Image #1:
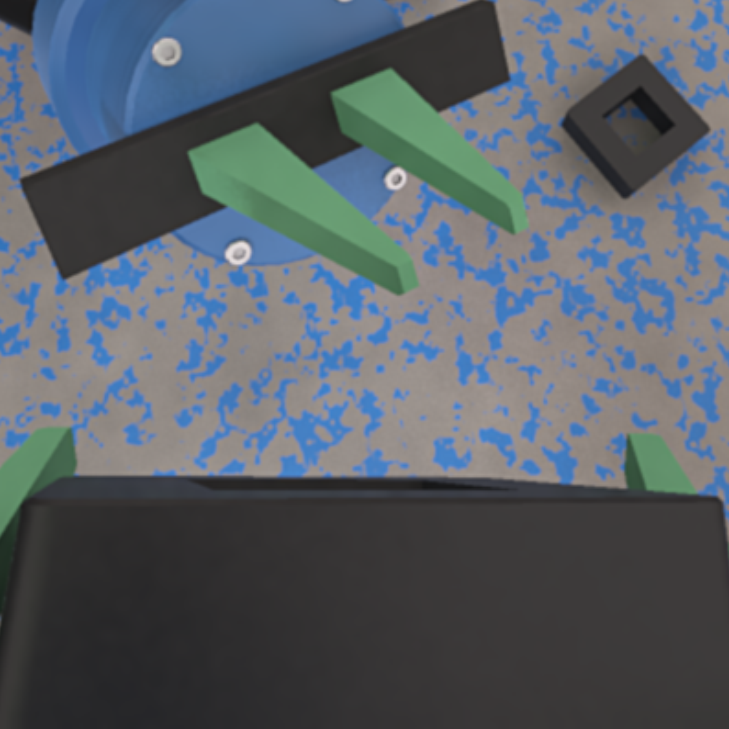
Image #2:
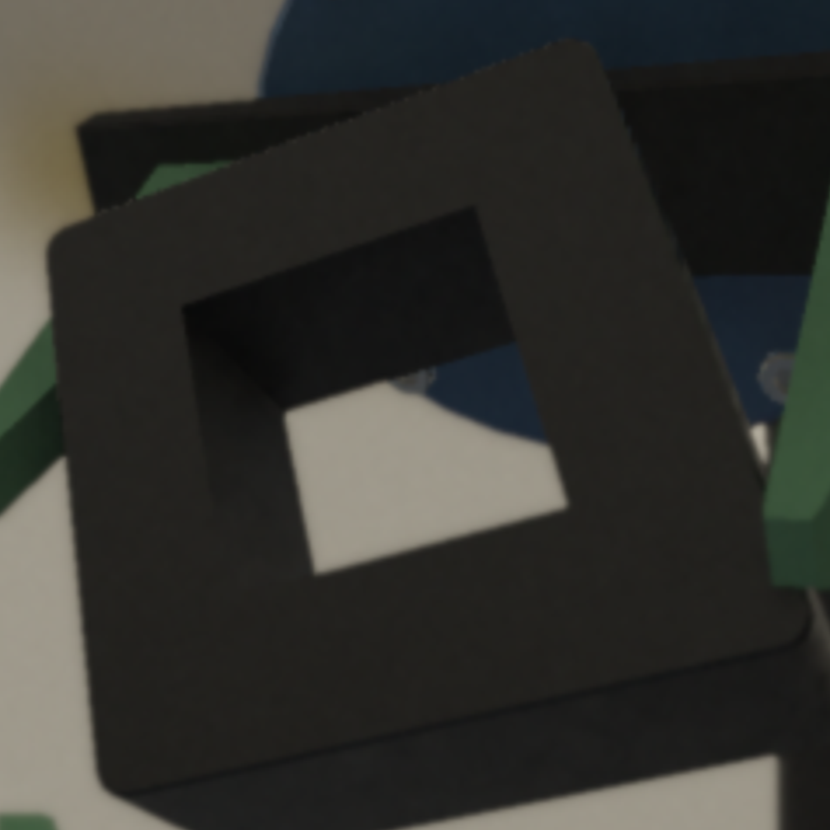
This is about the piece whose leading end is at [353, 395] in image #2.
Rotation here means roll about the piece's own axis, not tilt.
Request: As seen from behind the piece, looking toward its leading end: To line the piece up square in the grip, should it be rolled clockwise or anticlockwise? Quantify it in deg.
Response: 19.6 degrees anticlockwise

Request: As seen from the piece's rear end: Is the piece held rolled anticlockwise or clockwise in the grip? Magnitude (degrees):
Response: 19.6 degrees clockwise

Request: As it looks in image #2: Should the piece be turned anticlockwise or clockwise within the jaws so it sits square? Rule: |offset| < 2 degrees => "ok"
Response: Clockwise
